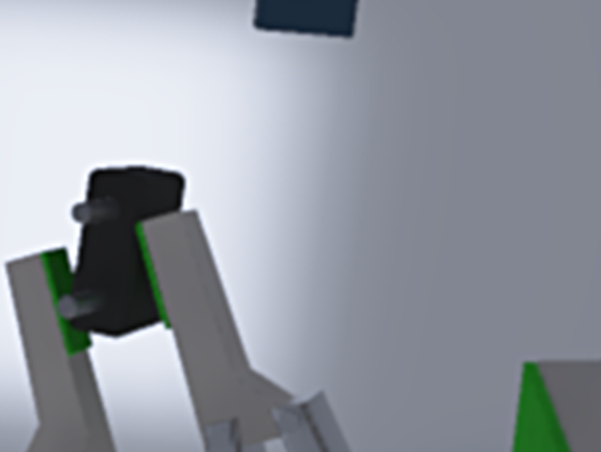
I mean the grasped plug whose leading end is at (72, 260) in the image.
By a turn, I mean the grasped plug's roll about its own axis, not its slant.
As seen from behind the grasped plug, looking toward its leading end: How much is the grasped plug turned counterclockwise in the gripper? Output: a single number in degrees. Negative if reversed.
25

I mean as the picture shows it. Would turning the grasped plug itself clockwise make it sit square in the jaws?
No

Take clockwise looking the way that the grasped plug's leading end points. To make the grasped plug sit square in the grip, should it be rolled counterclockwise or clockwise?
Clockwise

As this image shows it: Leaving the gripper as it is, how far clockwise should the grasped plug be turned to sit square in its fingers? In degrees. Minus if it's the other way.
-25
